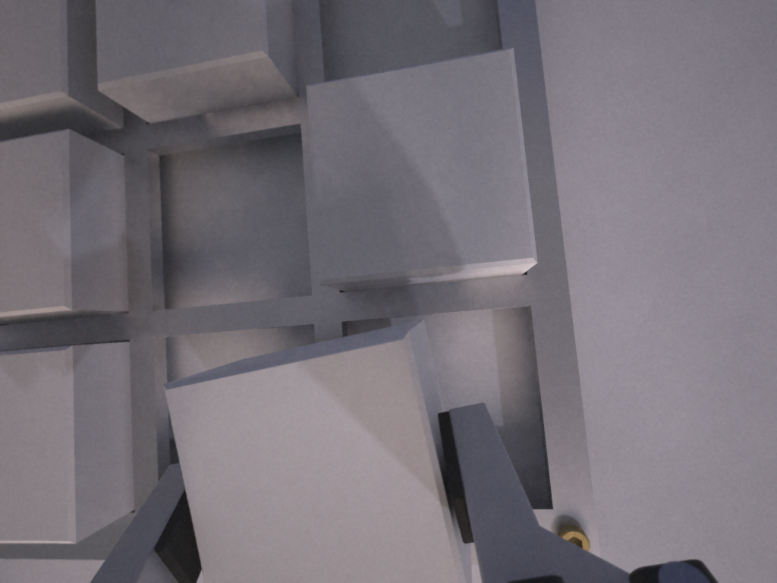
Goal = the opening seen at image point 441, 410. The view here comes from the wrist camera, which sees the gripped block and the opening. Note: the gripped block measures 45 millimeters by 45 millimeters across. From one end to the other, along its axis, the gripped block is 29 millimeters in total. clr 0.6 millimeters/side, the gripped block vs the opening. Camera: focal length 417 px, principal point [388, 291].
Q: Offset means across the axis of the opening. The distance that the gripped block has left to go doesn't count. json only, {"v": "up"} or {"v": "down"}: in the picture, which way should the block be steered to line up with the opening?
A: {"v": "up"}
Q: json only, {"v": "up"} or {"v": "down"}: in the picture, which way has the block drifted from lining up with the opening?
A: {"v": "down"}
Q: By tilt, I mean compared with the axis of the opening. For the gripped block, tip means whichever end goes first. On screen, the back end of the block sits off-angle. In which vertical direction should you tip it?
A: Up
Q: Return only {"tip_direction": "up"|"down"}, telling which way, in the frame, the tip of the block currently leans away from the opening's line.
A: {"tip_direction": "up"}
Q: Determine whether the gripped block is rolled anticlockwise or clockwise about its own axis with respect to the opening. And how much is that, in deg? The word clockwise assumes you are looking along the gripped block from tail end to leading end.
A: Anticlockwise, 8°
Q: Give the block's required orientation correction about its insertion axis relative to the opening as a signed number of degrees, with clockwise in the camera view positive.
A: 8°
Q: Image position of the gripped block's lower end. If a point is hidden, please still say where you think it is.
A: [352, 433]
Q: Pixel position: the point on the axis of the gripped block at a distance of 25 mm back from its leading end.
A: [315, 482]
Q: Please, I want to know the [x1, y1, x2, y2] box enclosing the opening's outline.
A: [341, 305, 553, 510]
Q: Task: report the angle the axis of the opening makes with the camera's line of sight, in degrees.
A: 12°
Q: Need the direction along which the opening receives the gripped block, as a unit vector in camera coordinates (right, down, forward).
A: [0.17, 0.07, 0.98]
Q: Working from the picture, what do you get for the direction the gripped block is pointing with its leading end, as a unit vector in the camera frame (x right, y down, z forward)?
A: [0.17, 0.00, 0.98]
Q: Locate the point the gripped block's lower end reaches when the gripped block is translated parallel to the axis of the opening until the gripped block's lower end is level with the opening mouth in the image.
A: [357, 427]
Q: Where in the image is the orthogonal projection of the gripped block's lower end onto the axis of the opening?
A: [440, 415]
